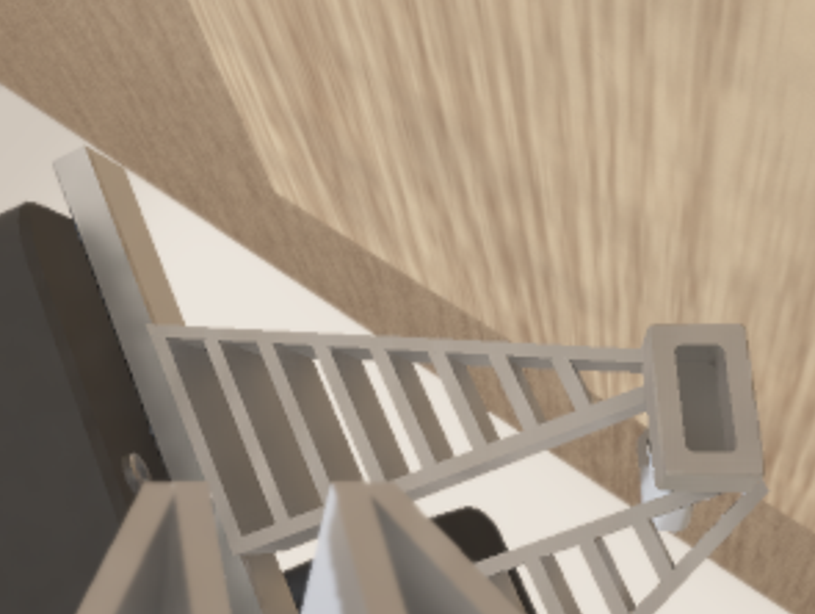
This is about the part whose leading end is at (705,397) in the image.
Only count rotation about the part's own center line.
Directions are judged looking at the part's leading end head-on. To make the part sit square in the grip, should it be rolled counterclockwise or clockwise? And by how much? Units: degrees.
22° counterclockwise
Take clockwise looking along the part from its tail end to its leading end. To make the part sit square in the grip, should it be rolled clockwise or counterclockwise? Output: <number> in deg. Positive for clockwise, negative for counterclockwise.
22
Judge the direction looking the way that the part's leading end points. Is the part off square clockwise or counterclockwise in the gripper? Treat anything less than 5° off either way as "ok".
counterclockwise
